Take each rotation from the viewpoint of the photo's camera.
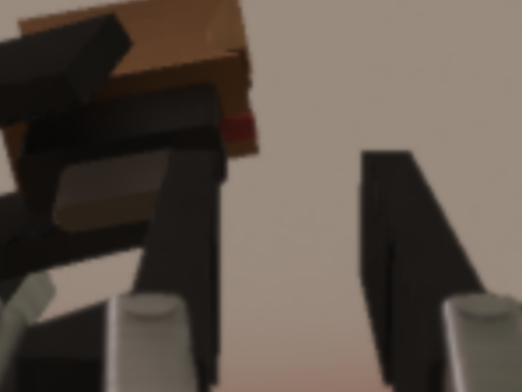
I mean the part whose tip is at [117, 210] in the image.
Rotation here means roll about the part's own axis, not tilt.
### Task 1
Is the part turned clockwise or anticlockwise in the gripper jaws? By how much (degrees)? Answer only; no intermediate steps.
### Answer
clockwise, 19°
